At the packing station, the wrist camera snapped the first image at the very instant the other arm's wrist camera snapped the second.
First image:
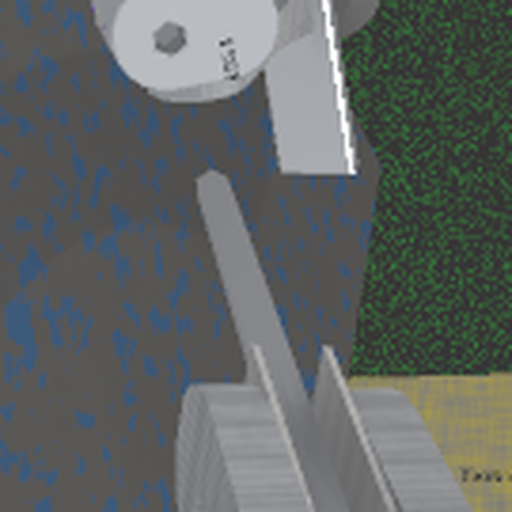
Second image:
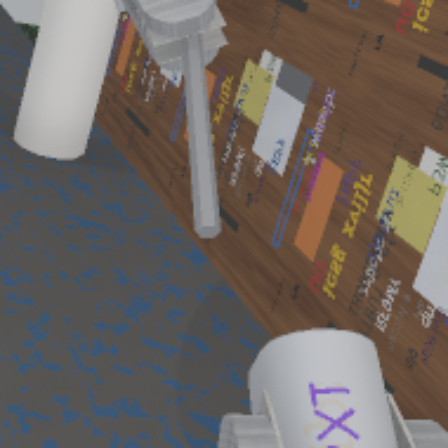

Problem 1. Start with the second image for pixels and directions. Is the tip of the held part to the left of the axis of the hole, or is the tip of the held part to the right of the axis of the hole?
Left
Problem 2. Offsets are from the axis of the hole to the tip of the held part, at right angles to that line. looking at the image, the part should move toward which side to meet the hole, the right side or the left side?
the right side
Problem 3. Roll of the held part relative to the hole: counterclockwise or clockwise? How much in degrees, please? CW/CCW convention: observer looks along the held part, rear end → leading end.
Unclear from this view: somewhere between 25 deg clockwise and 4 deg counterclockwise. I'd look again from closer, or from another side.
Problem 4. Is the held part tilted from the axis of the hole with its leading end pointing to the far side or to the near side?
Near side
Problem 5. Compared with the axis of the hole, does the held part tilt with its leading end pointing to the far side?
No
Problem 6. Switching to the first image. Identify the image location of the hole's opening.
(170, 40)
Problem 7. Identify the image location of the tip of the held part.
(212, 186)
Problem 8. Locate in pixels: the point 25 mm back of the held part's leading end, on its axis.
(249, 299)
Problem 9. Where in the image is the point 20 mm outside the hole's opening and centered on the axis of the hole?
(208, 94)
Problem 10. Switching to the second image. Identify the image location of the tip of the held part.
(208, 232)
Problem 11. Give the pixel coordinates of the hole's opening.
(298, 370)
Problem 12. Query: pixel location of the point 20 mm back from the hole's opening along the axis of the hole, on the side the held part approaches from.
(277, 232)
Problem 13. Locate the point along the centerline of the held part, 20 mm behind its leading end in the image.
(199, 132)
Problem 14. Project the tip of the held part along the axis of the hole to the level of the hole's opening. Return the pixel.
(219, 371)
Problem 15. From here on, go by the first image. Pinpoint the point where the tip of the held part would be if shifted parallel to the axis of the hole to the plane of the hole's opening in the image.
(173, 120)
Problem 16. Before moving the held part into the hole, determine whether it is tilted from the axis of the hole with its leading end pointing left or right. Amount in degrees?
6 deg right
